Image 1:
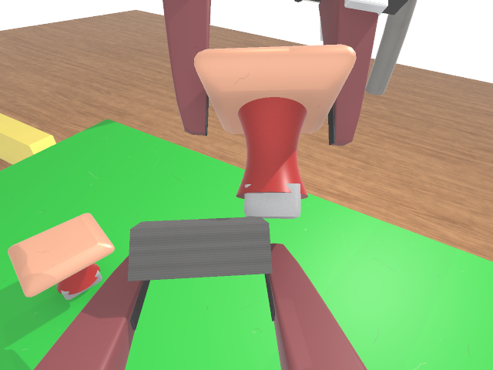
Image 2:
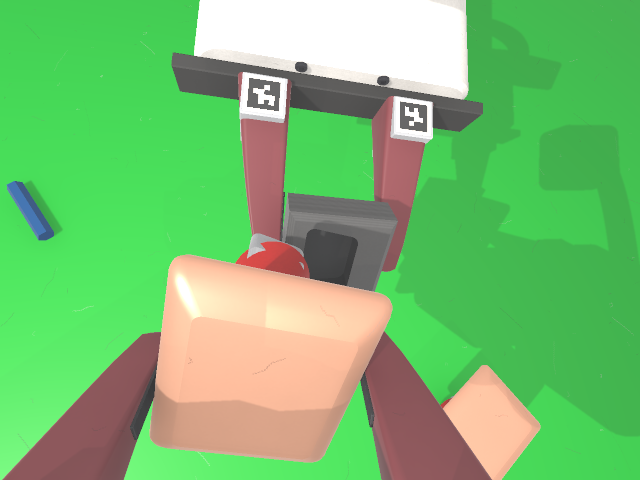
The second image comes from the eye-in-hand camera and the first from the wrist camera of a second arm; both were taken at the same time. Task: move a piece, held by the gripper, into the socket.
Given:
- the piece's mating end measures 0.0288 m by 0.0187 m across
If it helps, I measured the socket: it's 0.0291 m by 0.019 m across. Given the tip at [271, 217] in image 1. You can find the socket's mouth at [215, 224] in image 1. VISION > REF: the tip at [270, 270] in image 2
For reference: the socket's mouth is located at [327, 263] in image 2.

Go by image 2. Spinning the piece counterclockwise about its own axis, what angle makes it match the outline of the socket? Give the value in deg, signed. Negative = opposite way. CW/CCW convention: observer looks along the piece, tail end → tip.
7

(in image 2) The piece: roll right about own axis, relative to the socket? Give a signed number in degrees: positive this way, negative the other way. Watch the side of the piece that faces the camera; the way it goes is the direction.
7

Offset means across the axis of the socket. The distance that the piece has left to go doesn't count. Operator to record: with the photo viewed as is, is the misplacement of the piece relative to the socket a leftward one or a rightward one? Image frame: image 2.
Leftward

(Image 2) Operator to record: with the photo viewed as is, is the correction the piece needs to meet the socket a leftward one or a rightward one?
Rightward

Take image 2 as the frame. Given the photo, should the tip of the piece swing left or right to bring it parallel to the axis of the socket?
left

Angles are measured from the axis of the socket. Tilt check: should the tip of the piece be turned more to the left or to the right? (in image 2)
left

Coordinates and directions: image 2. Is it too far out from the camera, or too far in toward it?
Too far in toward the camera, 1.2 mm.

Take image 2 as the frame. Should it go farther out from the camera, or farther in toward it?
Farther out from the camera, 1.2 mm.

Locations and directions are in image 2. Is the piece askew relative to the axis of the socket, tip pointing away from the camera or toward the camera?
away

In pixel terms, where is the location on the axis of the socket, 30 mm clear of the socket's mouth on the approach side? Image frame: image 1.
[213, 144]

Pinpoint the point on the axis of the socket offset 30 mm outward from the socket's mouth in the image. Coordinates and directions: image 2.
[340, 325]

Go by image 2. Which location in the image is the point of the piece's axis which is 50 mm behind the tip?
[260, 387]

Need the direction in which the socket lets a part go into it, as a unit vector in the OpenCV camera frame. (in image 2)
[-0.11, -0.56, 0.82]

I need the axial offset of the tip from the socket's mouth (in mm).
1.9 mm

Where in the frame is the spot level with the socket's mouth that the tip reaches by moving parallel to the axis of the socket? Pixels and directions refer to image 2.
[270, 267]

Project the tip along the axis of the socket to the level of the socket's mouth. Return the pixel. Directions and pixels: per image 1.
[271, 222]
